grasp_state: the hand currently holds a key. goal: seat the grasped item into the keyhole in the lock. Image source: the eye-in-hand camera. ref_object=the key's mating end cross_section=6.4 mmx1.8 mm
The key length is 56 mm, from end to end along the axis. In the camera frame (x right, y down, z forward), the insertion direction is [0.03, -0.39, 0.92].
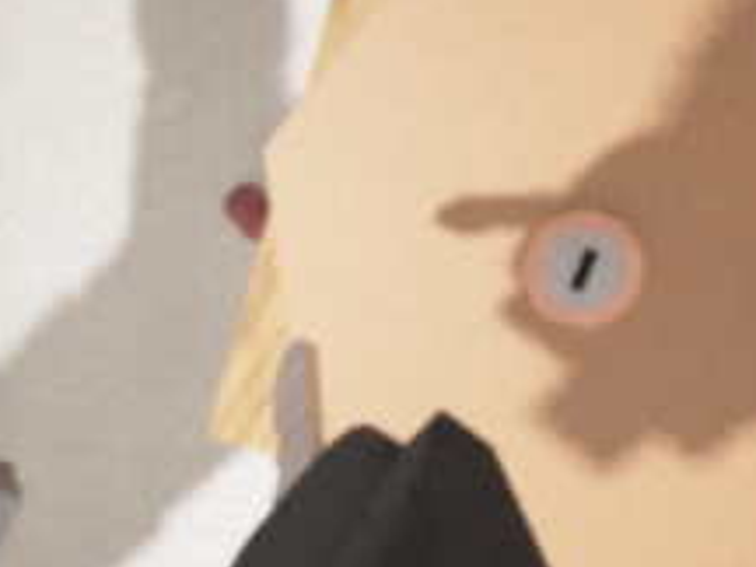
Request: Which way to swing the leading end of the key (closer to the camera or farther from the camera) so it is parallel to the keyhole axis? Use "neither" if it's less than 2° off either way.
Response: Farther
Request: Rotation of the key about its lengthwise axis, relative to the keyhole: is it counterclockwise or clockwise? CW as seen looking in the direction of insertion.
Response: Clockwise
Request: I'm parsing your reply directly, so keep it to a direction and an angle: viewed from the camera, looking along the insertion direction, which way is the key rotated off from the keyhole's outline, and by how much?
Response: clockwise 20°
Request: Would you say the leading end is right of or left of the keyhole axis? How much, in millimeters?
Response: 36 mm left
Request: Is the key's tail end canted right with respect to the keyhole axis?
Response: Yes
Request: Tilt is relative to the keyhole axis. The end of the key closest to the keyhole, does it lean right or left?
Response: It leans left.
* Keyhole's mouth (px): (584, 270)
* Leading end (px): (293, 349)
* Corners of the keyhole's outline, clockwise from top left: (585, 246), (599, 251), (582, 293), (568, 288)
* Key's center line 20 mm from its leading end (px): (296, 444)
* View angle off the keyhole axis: 16°
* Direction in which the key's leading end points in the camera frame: [-0.16, -0.51, 0.84]
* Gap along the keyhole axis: 39 mm
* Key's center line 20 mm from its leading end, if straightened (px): (253, 419)
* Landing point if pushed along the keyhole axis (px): (344, 262)
